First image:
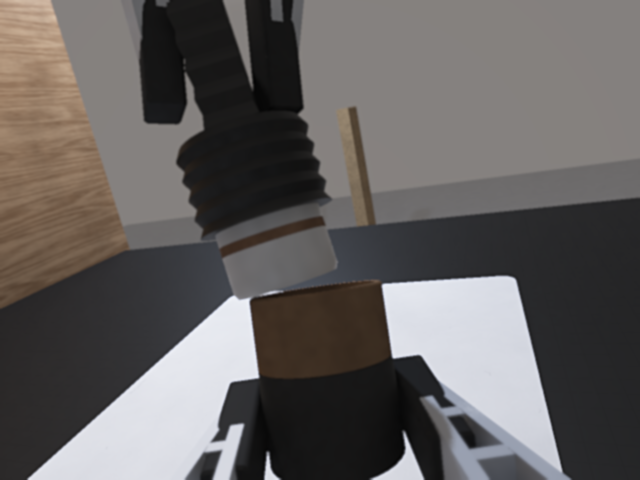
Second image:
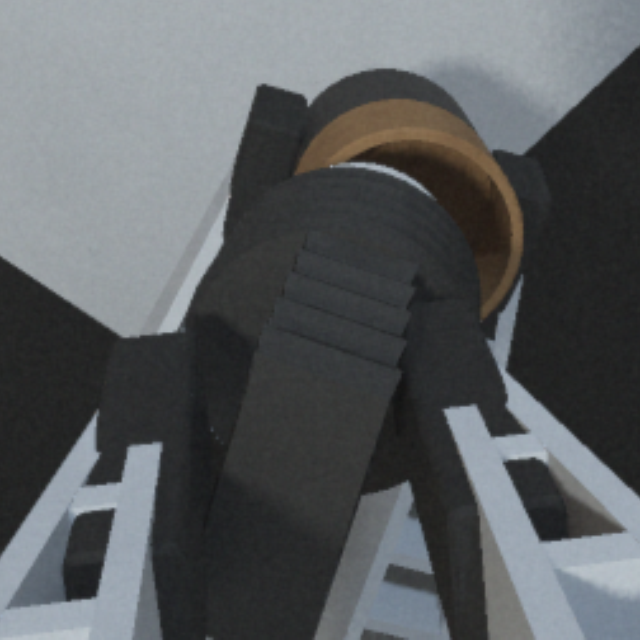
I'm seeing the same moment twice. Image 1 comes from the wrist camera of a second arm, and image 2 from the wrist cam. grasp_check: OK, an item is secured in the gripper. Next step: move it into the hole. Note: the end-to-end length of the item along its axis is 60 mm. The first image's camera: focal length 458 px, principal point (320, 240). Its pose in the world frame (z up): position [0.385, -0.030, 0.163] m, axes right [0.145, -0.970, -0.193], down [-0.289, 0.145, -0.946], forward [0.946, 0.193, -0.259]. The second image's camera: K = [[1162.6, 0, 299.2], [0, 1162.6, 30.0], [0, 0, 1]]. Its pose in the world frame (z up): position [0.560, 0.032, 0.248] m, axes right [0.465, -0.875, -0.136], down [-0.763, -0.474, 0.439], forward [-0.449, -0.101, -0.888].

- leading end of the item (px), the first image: (288, 283)
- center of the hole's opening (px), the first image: (315, 289)
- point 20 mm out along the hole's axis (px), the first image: (303, 201)
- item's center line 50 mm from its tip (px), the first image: (219, 68)
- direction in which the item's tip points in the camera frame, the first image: [0.31, 0.95, -0.02]
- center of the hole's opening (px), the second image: (408, 240)
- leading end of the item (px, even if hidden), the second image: (362, 250)
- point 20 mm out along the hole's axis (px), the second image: (428, 304)
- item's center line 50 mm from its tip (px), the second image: (300, 448)
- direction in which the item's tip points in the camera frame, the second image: [0.16, -0.15, 0.98]
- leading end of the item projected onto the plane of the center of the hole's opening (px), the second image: (360, 244)
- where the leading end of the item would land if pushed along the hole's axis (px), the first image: (289, 293)
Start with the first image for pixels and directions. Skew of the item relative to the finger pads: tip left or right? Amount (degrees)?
right, 12°
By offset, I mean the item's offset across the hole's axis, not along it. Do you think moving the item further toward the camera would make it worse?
Yes
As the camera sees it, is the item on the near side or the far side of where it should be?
the near side
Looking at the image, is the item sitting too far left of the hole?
Yes
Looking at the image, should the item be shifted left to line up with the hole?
No
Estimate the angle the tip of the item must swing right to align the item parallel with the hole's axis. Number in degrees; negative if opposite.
-10
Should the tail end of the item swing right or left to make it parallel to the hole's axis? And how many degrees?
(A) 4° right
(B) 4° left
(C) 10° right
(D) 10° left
C
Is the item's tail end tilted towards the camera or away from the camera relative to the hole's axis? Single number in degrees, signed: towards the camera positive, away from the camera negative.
1
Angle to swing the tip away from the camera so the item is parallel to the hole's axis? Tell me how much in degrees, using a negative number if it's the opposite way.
-1
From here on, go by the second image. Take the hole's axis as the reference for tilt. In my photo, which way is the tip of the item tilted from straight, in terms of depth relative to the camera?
Away from the camera
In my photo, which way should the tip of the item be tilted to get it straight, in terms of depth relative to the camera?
Toward the camera
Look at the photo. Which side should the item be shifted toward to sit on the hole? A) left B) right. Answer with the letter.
B
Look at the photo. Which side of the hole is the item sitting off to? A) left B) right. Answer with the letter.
A
